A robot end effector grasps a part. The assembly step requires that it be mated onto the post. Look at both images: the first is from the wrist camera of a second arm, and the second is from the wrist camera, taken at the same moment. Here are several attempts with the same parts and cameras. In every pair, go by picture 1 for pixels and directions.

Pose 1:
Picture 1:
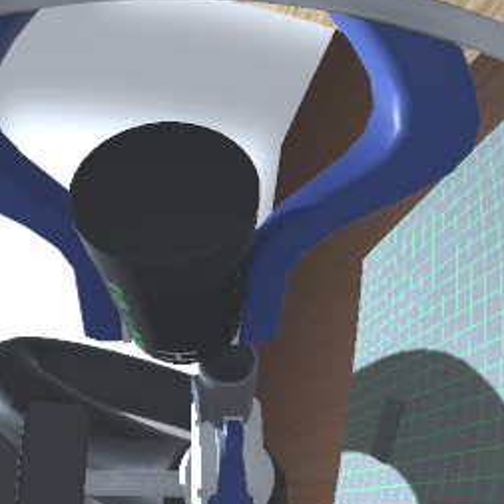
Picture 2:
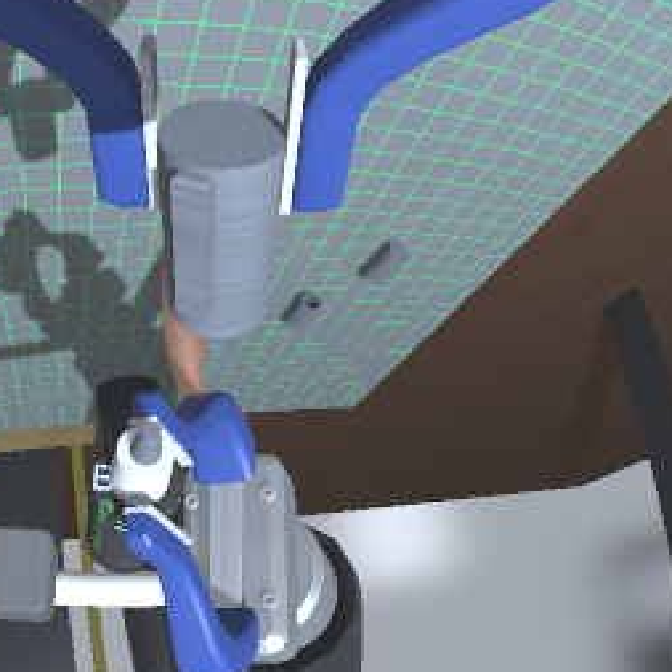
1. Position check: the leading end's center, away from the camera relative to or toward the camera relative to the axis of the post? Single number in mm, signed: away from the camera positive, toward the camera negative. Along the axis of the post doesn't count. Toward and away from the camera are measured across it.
7.1
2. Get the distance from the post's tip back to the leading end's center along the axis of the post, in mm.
31.0 mm

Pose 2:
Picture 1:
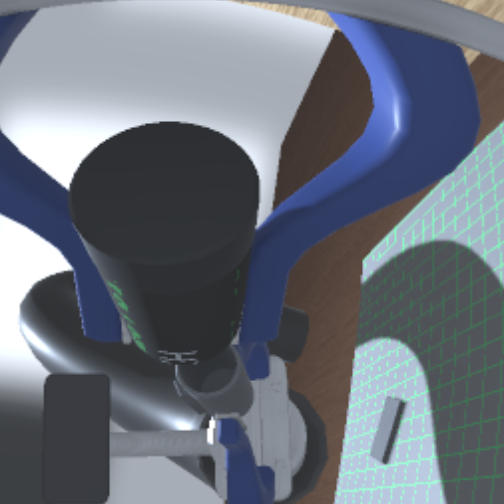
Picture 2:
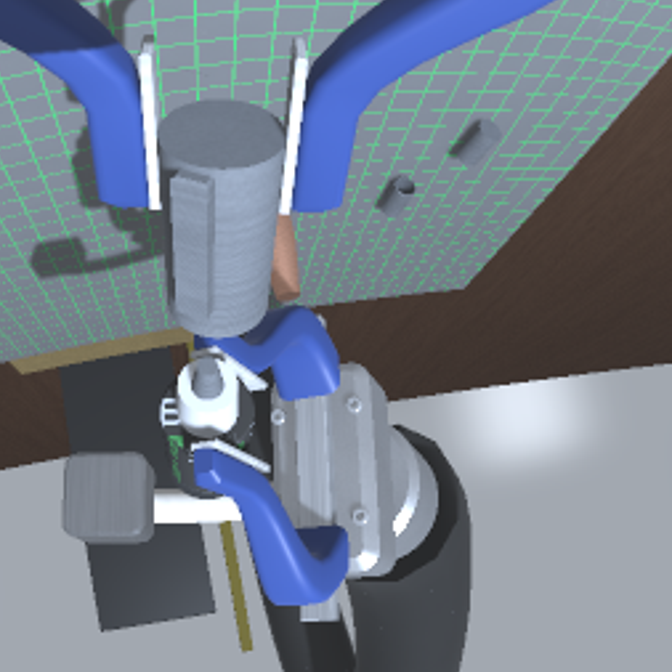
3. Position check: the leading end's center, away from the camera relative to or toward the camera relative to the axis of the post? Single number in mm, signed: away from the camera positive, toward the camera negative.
1.3
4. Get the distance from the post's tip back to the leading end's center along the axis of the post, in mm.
18.8 mm

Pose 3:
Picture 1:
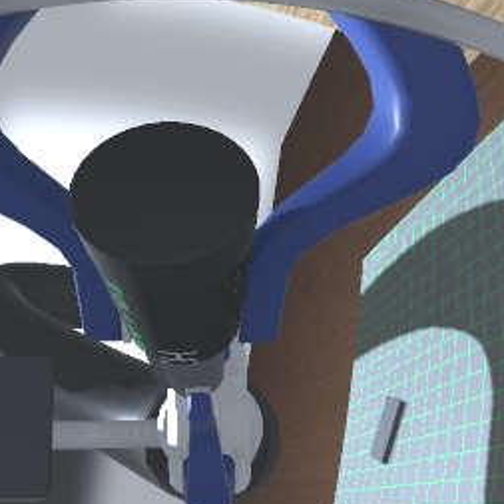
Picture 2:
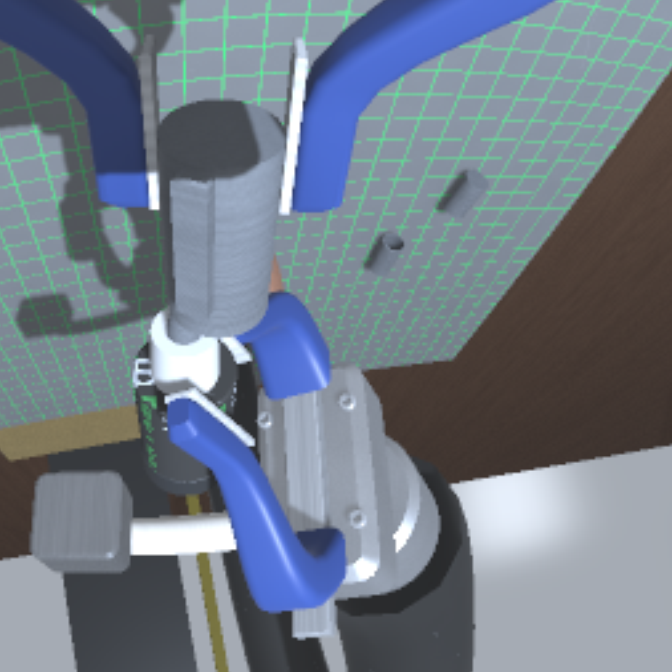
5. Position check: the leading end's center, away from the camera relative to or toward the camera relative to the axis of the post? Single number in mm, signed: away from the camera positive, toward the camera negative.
6.0
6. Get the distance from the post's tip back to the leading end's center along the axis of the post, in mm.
1.3 mm
